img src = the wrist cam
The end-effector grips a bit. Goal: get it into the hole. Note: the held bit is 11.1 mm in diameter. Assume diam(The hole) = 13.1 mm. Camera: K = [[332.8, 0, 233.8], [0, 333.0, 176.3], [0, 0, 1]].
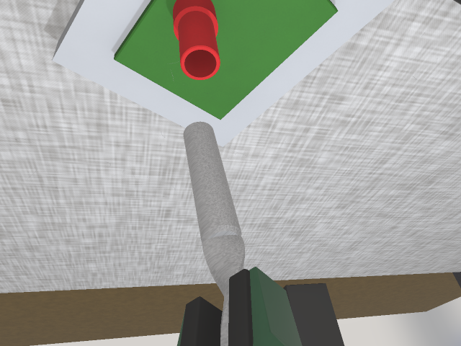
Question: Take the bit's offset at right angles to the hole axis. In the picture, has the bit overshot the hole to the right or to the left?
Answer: It has overshot to the left.
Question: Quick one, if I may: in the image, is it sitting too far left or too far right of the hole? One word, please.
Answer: left
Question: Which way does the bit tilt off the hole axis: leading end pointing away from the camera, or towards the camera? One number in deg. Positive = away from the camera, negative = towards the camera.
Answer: +7
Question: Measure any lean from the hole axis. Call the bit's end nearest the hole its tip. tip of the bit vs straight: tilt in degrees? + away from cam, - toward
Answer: +7°
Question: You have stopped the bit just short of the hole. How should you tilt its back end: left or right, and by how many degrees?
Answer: Left, 4°
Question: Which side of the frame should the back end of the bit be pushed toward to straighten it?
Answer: Left
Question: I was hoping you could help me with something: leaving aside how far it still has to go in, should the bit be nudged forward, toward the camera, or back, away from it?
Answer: forward
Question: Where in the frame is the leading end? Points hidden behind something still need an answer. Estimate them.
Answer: (198, 132)
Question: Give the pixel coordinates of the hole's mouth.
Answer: (200, 64)
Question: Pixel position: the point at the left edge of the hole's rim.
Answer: (184, 65)
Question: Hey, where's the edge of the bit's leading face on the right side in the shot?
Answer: (210, 130)
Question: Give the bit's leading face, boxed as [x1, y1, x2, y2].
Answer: [186, 122, 210, 141]
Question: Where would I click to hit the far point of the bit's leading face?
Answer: (199, 141)
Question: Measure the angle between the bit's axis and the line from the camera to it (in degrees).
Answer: 39 degrees
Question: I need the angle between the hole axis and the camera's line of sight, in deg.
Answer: 35 degrees
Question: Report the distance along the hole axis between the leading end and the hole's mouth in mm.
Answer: 33.0 mm
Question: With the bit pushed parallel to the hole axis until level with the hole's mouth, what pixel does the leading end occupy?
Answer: (192, 76)
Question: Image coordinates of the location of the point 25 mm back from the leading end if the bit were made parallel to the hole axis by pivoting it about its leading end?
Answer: (203, 188)
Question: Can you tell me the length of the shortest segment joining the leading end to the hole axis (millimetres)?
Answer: 6.8 mm
